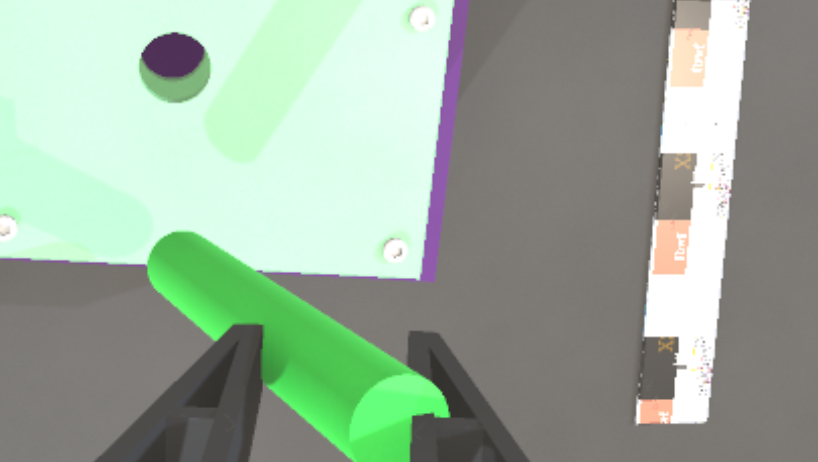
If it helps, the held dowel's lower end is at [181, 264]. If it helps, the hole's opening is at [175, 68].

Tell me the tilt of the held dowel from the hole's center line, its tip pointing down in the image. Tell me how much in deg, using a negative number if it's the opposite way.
5
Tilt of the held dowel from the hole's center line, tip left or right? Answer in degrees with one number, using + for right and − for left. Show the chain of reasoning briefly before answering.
Tip at [181, 264]
50 mm back along its center line: [280, 338]
If it were straight, that would be at [191, 381]
The difference has a component of 91.8 px right
At about 7.82 px/mm, that's 91.8 / 7.82 = 11.7 mm
Its rear end leans asin(11.7 / 50) = 14° that way, so its tip points left
So: -14
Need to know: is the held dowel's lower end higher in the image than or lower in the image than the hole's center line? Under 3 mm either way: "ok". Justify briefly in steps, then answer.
Tip at [181, 264], hole at [175, 68]
Gap along the axis ≈ 15.6 mm
Pushed straight in, it lands at [179, 238]
Its miss has a component of 170.2 px down in the image
Scale that way ≈ 5.62 px/mm
Offset = 170.2 / 5.62 = 30.3 mm
So: Lower
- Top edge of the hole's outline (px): [173, 32]
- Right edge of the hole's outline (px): [211, 67]
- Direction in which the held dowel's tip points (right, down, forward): [-0.42, -0.11, 0.90]
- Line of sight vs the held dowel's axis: 19 degrees
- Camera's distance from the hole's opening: 22.8 cm
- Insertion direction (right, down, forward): [-0.19, -0.21, 0.96]
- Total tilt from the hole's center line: 14 degrees
